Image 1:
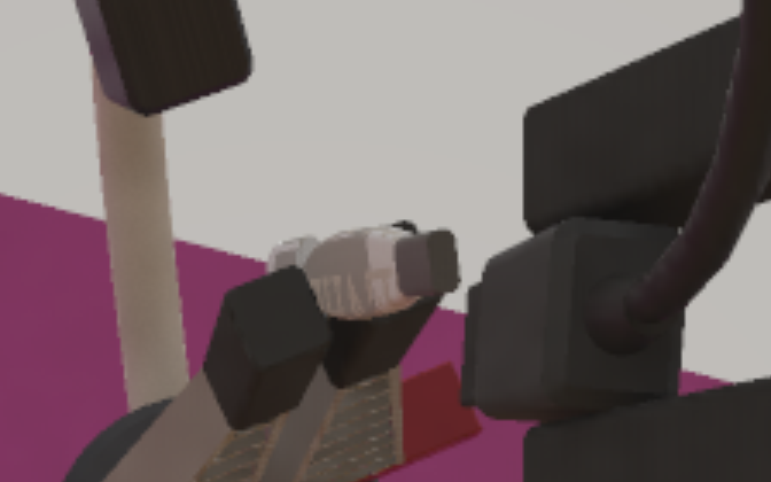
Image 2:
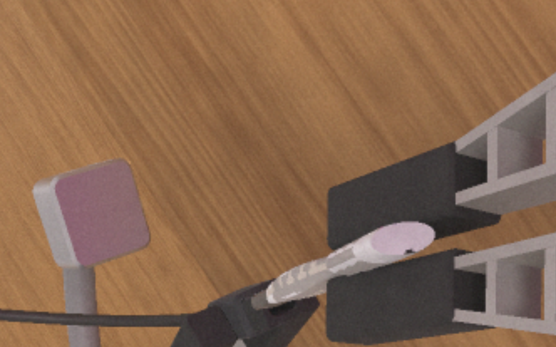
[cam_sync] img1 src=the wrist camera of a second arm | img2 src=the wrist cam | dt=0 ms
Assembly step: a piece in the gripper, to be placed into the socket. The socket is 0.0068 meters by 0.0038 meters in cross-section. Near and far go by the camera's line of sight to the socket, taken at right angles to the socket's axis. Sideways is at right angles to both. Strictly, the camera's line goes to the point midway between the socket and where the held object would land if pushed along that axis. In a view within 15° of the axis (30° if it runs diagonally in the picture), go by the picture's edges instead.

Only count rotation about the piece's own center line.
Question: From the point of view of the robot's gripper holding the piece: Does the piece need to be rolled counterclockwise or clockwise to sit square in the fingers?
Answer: Clockwise

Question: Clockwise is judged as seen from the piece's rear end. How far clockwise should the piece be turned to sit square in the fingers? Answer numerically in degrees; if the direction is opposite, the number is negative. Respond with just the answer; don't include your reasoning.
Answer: 12
